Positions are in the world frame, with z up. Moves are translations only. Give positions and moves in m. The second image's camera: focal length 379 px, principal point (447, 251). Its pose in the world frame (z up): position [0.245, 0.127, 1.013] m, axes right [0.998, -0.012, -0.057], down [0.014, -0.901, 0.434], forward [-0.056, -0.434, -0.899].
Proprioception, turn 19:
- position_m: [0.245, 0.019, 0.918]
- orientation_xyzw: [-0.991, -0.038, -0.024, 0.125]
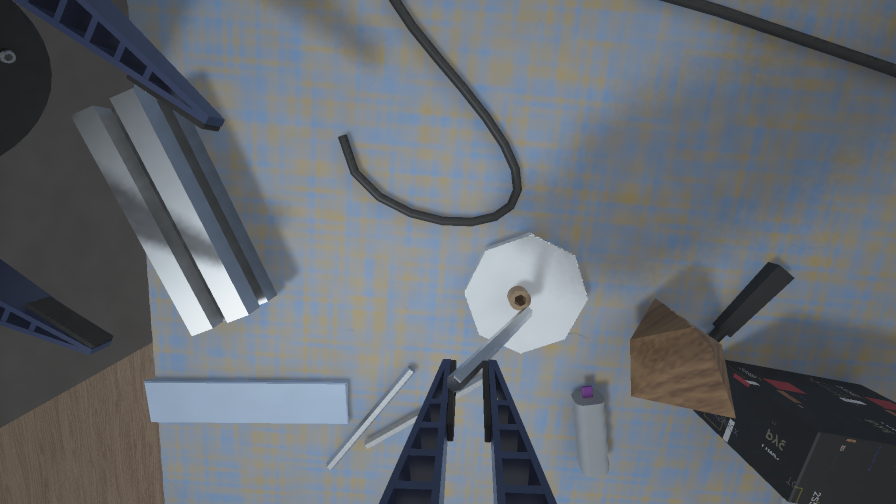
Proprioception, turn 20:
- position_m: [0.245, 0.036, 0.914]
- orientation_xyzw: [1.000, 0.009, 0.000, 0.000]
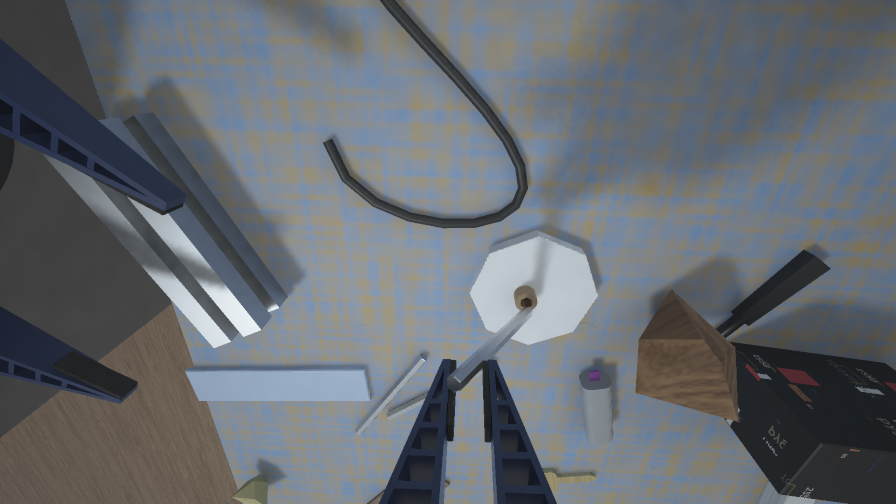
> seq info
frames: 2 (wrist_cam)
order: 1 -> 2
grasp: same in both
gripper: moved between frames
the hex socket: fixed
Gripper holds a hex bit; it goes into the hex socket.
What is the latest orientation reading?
[1.000, 0.009, 0.000, 0.000]
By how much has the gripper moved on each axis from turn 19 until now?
[0.000, 0.017, -0.004]
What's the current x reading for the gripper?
0.245 m
